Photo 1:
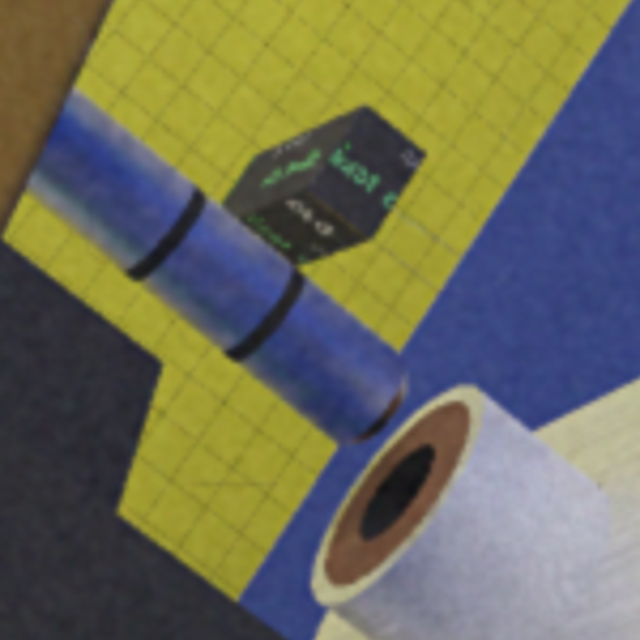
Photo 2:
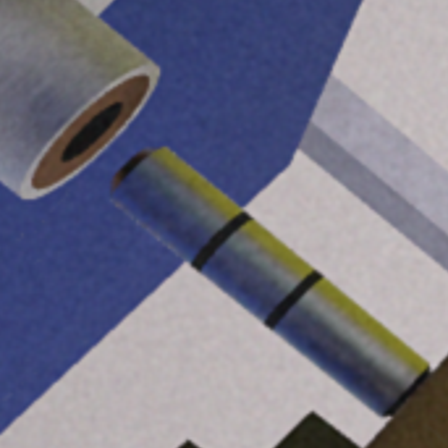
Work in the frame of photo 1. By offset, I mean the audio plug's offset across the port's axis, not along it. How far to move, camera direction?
2 mm toward the camera.

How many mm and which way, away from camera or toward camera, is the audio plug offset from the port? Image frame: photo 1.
2 mm away from the camera.

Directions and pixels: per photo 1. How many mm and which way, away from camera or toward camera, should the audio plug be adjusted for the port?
2 mm toward the camera.

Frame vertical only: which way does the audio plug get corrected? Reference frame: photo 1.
Toward the bottom

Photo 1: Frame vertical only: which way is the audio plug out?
Toward the top
